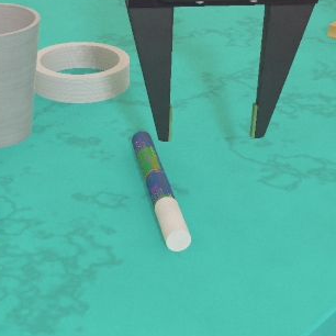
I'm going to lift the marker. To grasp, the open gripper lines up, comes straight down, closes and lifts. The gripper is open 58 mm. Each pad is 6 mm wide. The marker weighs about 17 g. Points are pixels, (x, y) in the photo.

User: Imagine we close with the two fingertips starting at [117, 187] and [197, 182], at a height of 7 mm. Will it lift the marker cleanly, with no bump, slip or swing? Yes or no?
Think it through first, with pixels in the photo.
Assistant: Way in: clear.
The fingers overlap it by 9 mm from their tips.
Width at the pads: 15 mm
Once gripped, the pads press on it head-on.
Weight: about 17 g
Center of mass: [158, 184], 2 mm horizontally from the middle of where it's gripped
The pads can hold that.
Answer: Yes
